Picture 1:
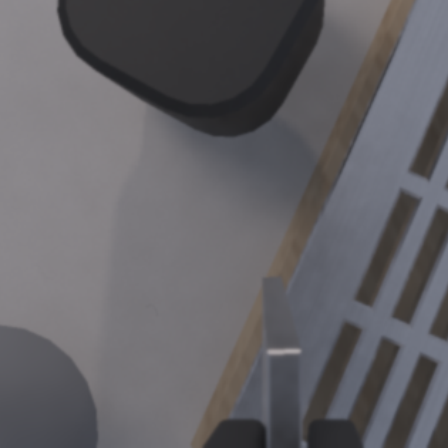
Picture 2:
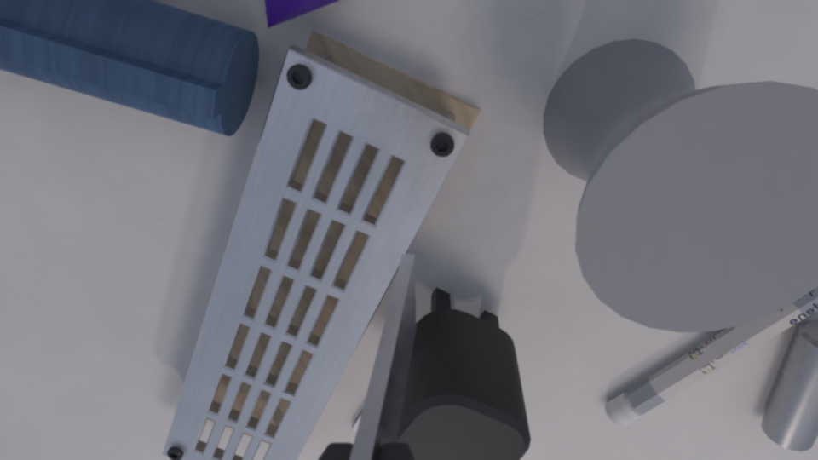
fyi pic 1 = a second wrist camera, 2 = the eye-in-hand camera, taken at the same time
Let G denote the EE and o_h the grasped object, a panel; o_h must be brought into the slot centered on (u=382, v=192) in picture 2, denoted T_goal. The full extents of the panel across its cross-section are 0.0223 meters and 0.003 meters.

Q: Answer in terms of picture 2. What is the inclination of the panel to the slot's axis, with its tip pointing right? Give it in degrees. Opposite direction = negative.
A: 0
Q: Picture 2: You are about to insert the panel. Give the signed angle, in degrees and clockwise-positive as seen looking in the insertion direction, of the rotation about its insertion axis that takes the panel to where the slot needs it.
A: +25°
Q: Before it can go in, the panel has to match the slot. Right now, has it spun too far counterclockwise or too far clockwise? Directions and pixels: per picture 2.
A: counterclockwise
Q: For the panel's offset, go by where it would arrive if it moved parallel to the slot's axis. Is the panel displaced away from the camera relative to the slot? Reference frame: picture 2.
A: Yes
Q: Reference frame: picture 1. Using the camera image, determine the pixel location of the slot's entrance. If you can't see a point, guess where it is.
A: (329, 383)
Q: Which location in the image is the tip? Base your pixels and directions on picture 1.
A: (272, 350)
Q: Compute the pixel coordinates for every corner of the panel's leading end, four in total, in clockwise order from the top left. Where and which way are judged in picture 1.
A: (262, 277), (281, 276), (282, 425), (262, 426)
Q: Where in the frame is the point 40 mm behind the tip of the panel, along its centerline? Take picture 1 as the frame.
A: (278, 420)
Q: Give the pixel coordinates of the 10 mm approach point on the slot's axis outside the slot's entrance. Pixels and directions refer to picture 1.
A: (334, 396)
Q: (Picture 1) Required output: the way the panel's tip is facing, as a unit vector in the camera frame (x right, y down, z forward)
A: [-0.12, 0.14, 0.98]
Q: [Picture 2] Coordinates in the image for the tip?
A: (409, 292)
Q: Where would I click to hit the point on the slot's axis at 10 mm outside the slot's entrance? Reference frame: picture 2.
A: (376, 207)
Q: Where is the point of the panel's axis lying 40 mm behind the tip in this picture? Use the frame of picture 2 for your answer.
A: (383, 419)
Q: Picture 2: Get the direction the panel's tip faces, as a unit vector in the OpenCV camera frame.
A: [0.12, -0.47, 0.88]
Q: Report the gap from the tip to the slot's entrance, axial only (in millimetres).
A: 31.7 mm
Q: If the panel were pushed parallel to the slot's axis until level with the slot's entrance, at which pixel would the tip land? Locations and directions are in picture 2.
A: (422, 231)
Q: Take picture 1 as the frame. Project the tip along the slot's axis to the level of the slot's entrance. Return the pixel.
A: (268, 318)
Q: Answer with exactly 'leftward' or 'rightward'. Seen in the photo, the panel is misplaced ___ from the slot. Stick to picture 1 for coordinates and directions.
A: leftward
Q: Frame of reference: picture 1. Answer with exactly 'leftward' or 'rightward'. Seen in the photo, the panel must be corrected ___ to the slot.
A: rightward
